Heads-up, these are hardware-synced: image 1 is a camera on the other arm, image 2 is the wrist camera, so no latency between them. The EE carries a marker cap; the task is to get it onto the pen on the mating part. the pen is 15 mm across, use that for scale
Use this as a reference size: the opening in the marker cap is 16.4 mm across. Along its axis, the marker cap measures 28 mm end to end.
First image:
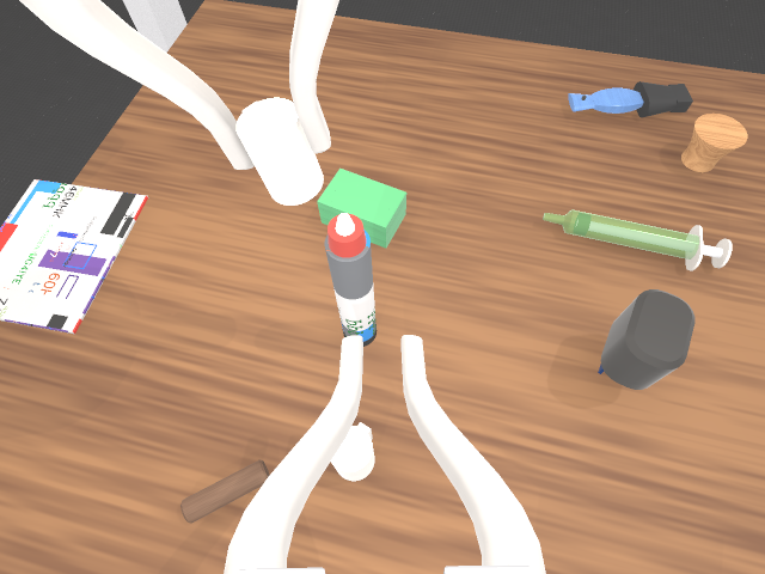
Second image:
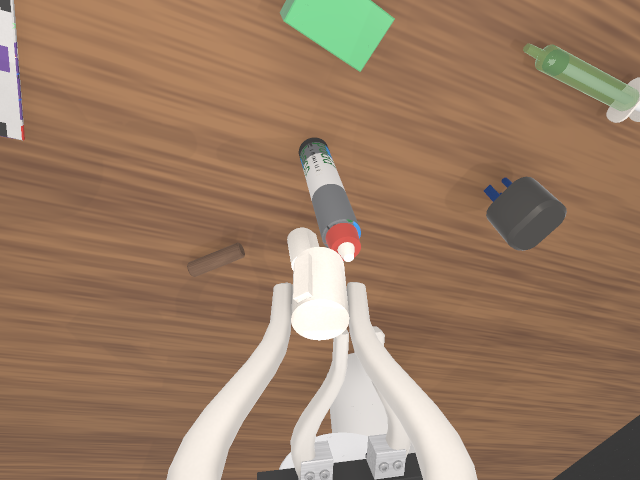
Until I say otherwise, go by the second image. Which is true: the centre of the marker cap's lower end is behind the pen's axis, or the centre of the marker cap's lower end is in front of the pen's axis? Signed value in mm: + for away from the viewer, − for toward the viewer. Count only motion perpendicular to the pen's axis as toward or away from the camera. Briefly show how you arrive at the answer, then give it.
The second image: leading end at (318, 266), pen at (348, 257)
The first image: leading end at (296, 184), pen at (343, 217)
Let g be the gap along the axis, d the offset away from the second image's camera, and s the offset to the right in the second image
s ≈ -12.7 mm
In the second image it looks -0.5 mm out along the axis: 0.67 g + 0.74 d + 0.04 s = -0.5
In the first image it looks 13.7 mm out along the axis: 0.61 g - 0.78 d + 0.16 s = 13.7
Solving: g = 12.0 mm, d = -10.8 mm
Final answer: -10.8

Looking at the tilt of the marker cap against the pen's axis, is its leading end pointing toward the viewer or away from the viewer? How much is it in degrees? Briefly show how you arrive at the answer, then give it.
If it were straight, the marker cap would be seen about 42° from end-on
It's seen about 39° from end-on
Its rear end leans 42 - 39 = 3° toward the viewer, so its leading end points away from the viewer
Final answer: Away, 3°

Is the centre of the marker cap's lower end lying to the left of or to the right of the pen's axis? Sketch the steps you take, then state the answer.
Leading end at (318, 266), pen at (348, 257)
Gap along the axis ≈ 12.1 mm
Pushed straight on, it lands at (314, 247)
Its miss has a component of 30.4 px to the left
Scale that way ≈ 2.39 px/mm
Offset = 30.4 / 2.39 = 12.7 mm
Final answer: Left

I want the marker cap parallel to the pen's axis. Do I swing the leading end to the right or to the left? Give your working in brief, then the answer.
Leading end at (318, 266)
20 mm back along its center line: (319, 302)
If it were straight, that would be at (327, 303)
The difference has a component of 7.3 px to the left
At about 2.84 px/mm, that's 7.3 / 2.84 = 2.6 mm
Its rear end leans asin(2.6 / 20) = 7° that way, so its leading end points to the right
Final answer: Left
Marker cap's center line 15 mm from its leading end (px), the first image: (282, 152)
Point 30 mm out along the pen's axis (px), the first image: (335, 159)
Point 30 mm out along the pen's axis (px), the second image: (366, 309)
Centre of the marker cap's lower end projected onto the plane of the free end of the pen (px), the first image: (302, 205)

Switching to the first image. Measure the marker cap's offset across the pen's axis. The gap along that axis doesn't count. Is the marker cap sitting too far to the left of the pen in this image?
Yes
